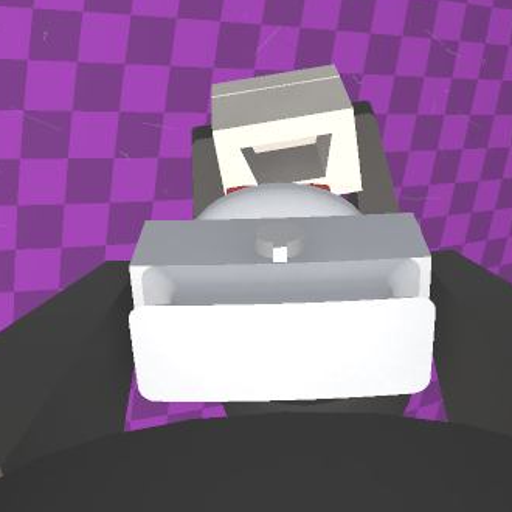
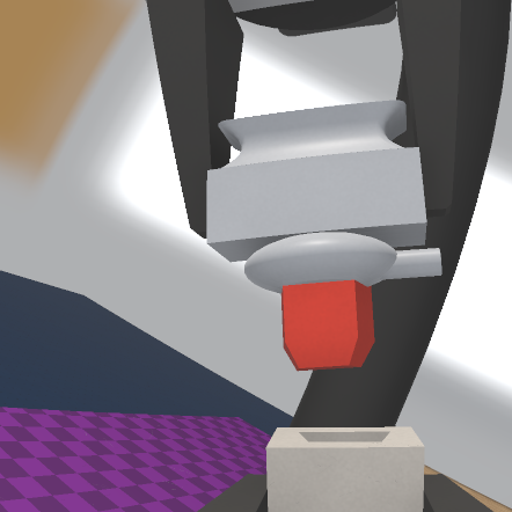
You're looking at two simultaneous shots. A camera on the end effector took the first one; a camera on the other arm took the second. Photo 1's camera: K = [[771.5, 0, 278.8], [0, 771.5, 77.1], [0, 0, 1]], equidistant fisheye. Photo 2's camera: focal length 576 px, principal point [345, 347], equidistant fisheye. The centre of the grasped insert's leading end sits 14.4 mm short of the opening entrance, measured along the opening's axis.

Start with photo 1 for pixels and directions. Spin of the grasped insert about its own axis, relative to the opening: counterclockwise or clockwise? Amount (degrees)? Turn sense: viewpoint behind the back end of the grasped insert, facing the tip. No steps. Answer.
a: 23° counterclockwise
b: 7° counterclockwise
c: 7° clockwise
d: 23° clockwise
c

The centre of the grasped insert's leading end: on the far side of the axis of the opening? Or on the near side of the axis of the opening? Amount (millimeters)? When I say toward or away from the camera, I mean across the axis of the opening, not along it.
0.4 mm to the far side

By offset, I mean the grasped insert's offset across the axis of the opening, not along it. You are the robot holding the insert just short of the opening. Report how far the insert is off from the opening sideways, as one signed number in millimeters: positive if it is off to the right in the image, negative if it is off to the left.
-3.7 mm

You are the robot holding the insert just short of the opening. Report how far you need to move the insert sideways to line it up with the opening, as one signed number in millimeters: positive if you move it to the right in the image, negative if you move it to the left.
+3.7 mm

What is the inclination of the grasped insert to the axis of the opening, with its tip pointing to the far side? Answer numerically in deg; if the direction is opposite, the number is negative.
9

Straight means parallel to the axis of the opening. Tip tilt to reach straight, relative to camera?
9° toward the camera.
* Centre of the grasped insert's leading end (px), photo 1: [278, 200]
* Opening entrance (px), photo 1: [289, 162]
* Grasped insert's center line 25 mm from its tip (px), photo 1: [280, 257]
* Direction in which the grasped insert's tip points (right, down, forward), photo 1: [-0.01, -0.24, 0.97]
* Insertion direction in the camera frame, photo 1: [-0.09, -0.37, 0.92]
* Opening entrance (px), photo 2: [344, 436]
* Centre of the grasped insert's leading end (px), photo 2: [326, 368]
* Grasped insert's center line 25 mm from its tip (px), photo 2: [320, 249]
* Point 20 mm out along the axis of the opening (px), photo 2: [344, 340]
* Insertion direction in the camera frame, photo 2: [0.00, 1.00, 0.05]
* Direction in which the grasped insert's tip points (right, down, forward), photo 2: [0.06, 0.99, -0.10]
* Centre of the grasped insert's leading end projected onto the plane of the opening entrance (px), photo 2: [326, 437]
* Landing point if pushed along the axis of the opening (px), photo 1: [272, 166]

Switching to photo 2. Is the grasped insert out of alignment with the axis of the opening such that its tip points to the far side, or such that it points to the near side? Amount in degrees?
9° to the near side

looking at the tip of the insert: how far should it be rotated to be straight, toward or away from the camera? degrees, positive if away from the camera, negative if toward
+9°
